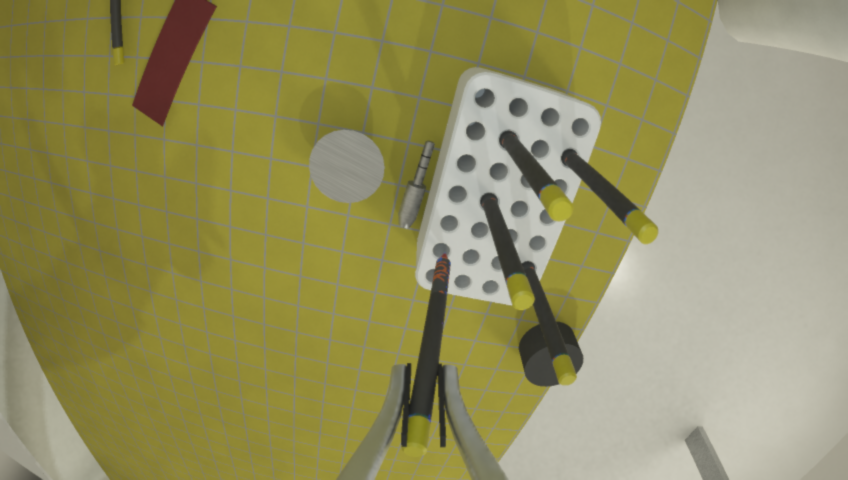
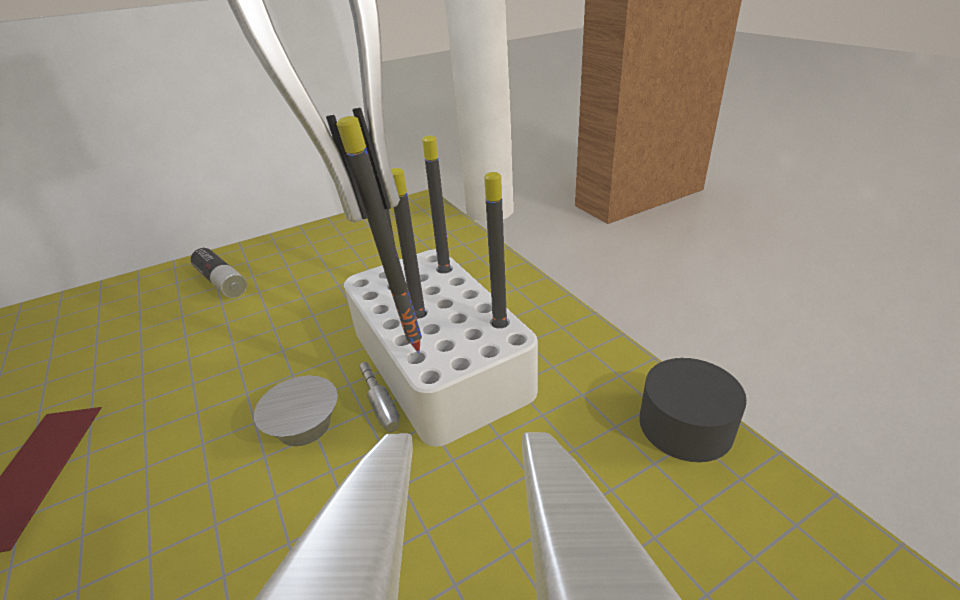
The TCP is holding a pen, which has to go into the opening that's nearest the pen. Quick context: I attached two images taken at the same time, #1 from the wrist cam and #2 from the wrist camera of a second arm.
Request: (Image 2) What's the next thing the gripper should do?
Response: Swing the pen's tail end 5° right and 3° farther from the camera, pivoting on its leading end. Shift the pen 2 mm left and 1 mm closer to the camera. Then guide it straight in.
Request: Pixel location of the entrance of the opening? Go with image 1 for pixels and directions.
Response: (441, 251)
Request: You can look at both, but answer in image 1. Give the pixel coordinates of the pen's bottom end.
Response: (445, 252)
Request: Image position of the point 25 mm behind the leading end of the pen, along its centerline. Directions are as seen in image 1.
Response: (441, 275)
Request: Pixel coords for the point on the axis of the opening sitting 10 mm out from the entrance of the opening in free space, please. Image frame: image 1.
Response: (441, 259)
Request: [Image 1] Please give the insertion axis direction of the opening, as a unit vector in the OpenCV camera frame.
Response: [0.01, -0.47, 0.88]
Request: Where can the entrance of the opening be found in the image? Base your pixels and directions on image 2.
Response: (415, 356)
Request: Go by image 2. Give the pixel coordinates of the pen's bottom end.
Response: (418, 353)
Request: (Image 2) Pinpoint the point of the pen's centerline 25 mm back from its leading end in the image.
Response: (408, 320)
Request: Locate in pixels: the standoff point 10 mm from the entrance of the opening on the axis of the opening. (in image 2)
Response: (413, 343)
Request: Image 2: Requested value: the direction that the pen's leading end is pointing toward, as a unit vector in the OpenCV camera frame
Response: [0.14, 0.76, 0.63]
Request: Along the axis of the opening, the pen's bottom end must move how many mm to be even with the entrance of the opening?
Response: 1 mm
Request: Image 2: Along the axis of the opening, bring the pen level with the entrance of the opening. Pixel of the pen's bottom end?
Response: (419, 355)
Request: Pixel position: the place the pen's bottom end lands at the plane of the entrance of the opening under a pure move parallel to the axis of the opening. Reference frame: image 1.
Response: (444, 251)
